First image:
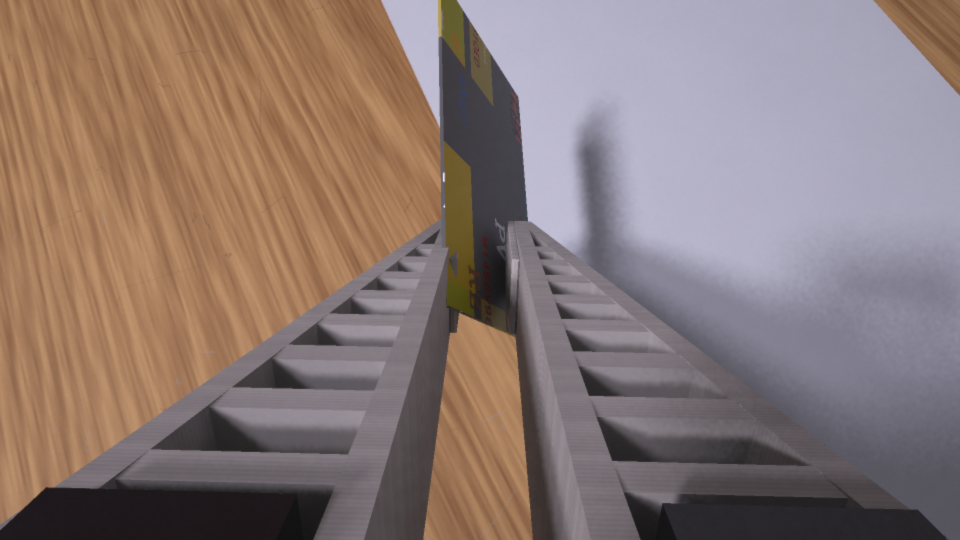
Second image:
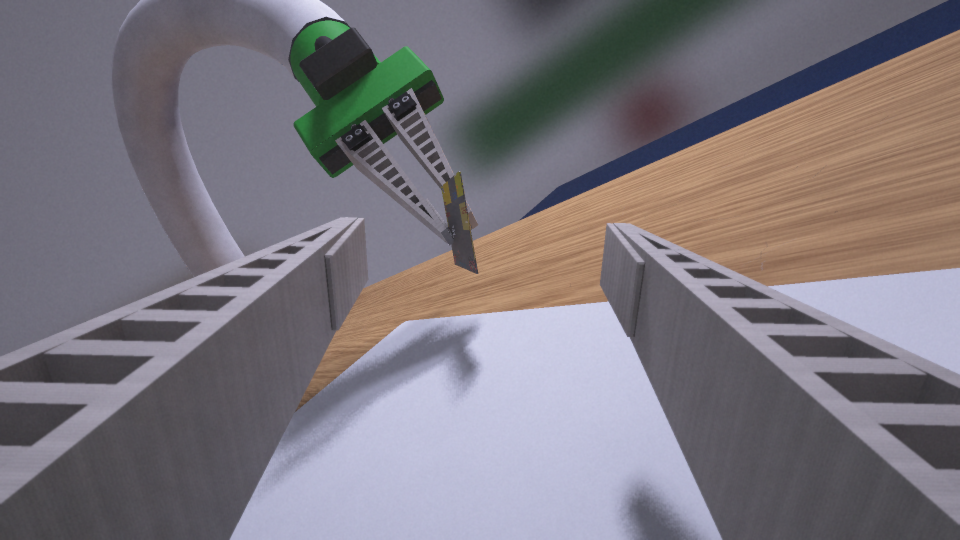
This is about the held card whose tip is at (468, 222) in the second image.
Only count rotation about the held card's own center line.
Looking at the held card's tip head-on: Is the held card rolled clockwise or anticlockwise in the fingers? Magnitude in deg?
Clockwise, 25 degrees
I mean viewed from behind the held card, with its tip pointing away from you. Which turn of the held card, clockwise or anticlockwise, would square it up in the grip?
Clockwise
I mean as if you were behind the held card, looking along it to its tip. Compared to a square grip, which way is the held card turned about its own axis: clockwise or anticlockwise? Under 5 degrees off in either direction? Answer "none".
Anticlockwise
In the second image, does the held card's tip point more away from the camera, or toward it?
Toward
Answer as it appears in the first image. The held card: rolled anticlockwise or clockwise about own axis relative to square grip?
Anticlockwise
